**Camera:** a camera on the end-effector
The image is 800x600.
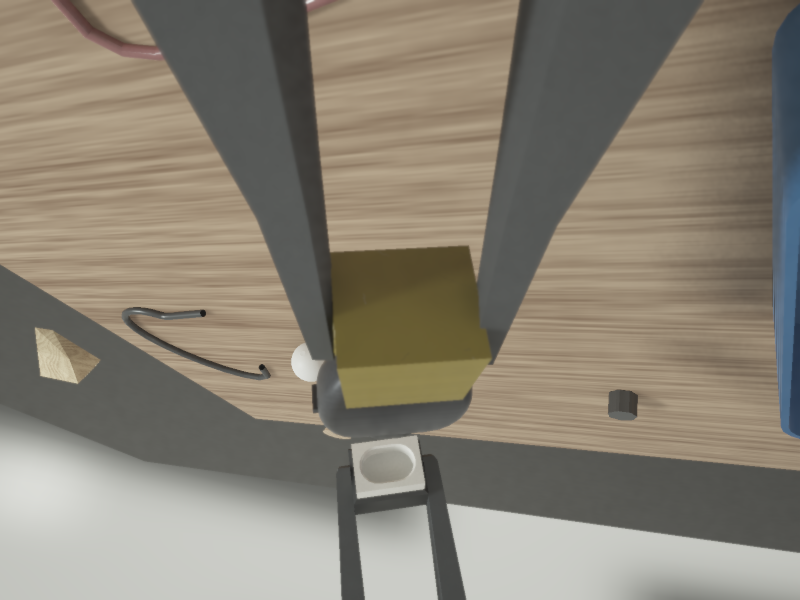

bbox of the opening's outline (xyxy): [361, 445, 413, 481]
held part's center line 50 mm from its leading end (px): [399, 357]
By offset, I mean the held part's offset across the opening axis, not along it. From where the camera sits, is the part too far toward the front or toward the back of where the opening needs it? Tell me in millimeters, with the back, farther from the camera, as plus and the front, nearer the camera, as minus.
+2.9 mm
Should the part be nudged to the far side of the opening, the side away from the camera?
No
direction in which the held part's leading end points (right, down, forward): [-0.07, 0.52, 0.85]
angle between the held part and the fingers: 5°
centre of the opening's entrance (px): [387, 463]
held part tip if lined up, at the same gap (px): [387, 434]
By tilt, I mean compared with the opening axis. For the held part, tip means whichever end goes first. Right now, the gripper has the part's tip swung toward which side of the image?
Left
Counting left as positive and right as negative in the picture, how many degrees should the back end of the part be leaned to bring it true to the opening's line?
3°
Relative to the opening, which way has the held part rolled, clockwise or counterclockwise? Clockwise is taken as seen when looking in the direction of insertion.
clockwise
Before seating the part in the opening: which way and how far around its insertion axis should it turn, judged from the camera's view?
counterclockwise 2°
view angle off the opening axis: 19°
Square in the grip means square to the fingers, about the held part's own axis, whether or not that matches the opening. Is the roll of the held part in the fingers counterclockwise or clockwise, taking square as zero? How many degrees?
counterclockwise, 8°
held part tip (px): [388, 426]
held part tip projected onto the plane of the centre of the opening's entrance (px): [388, 455]
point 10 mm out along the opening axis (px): [387, 453]
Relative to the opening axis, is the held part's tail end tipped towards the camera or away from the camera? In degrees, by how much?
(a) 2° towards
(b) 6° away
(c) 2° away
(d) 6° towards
a
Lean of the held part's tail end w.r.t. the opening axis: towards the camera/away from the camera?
towards
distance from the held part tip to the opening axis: 2.9 mm
